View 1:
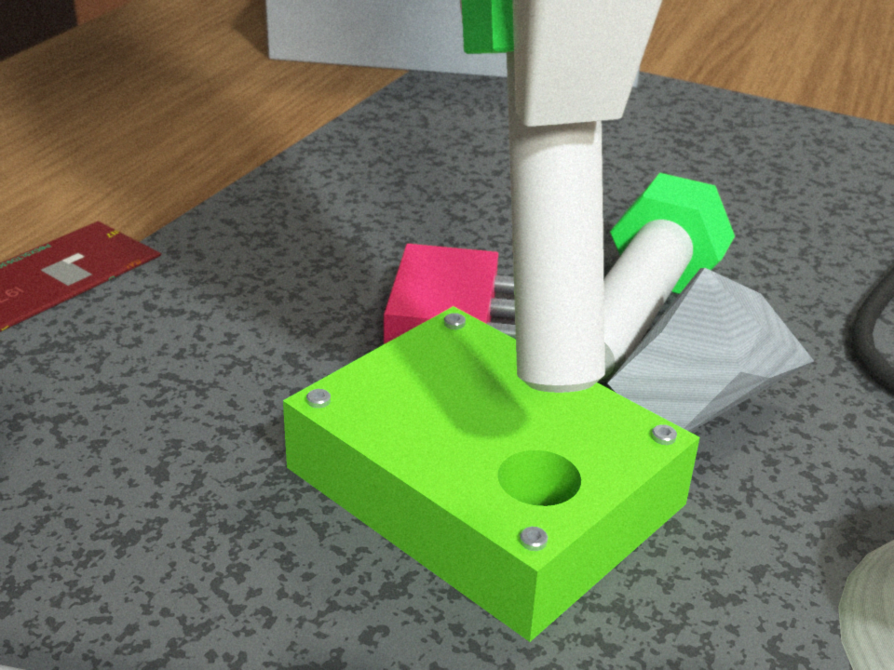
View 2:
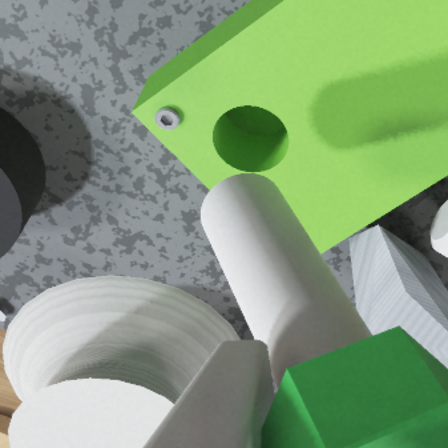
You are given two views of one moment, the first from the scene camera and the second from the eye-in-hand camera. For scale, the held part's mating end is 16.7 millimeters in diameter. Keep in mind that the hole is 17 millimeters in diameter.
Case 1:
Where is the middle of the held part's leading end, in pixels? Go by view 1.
(561, 383)
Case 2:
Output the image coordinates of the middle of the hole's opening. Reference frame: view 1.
(539, 477)
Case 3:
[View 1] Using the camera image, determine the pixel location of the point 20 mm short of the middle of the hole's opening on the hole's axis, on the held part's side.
(547, 398)
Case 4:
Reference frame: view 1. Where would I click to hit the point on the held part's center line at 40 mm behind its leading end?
(556, 172)
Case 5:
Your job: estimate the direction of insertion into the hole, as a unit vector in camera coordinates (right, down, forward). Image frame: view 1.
[-0.04, 0.83, 0.56]
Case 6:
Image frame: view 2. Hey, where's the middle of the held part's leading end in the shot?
(239, 205)
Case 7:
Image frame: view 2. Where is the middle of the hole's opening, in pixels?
(250, 139)
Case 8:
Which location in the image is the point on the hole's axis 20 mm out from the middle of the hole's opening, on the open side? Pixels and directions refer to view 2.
(241, 186)
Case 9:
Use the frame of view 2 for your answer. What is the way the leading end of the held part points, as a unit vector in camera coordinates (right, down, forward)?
[-0.44, -0.50, 0.74]
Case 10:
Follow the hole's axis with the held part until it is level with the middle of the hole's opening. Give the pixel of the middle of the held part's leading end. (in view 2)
(251, 148)
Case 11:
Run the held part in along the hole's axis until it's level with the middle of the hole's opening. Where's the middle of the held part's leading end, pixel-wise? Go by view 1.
(550, 476)
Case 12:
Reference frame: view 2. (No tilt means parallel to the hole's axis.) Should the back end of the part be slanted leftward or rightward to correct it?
It should be slanted leftward.
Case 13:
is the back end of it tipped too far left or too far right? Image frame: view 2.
right
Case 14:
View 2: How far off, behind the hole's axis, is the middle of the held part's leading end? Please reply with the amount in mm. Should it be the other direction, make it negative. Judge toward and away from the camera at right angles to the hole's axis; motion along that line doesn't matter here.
2.3
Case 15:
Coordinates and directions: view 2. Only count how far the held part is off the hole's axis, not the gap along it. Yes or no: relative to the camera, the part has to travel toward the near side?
Yes
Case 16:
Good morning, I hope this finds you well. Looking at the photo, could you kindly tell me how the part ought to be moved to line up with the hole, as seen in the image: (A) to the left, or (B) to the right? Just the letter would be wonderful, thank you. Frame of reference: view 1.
A
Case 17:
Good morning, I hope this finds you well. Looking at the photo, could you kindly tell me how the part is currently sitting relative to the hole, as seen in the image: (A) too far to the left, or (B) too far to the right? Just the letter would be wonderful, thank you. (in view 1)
B
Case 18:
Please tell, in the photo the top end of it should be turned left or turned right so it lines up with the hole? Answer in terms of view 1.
right
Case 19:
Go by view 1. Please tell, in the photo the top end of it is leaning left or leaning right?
left
